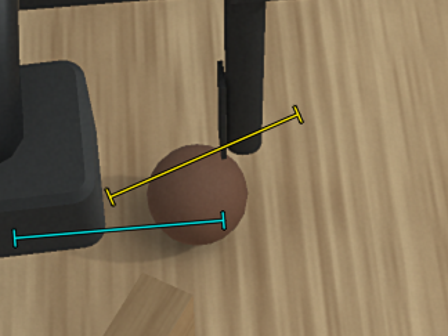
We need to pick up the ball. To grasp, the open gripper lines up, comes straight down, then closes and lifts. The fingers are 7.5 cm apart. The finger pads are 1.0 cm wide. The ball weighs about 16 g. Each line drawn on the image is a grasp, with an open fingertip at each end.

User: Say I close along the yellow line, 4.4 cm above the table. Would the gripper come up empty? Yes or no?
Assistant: Yes
